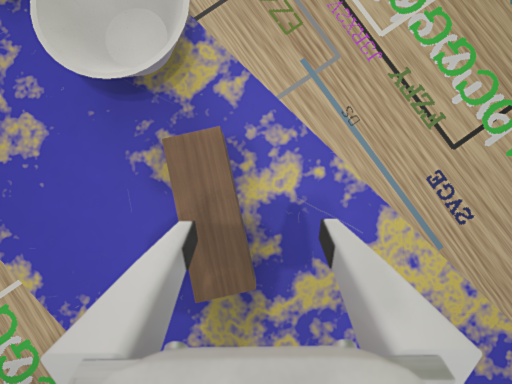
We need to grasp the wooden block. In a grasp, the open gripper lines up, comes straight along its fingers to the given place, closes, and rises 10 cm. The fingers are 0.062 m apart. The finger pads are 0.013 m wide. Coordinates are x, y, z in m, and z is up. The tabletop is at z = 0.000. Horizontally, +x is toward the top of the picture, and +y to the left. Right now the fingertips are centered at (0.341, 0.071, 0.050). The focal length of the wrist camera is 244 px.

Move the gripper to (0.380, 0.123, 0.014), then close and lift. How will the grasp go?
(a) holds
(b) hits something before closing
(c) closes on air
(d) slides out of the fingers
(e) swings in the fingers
b
